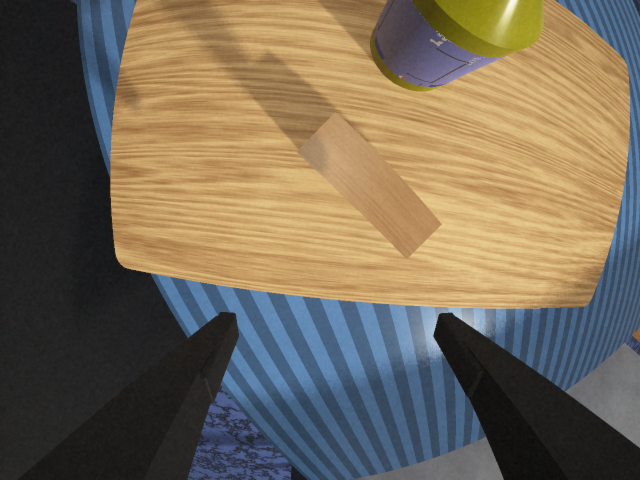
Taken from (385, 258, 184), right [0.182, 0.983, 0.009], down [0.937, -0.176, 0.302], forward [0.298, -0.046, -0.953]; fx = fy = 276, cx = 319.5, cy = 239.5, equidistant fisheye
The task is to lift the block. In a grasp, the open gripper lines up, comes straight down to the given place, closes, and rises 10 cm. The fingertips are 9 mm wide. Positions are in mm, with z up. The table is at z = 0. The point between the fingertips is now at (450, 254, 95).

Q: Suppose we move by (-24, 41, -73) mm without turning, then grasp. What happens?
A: It's held firmly, and lifts cleanly.

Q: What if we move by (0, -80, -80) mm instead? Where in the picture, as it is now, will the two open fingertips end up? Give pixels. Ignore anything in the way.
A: (169, 271) and (274, 277)

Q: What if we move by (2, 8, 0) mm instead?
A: (257, 326) and (452, 323)

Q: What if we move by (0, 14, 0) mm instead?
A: (269, 321) and (463, 317)
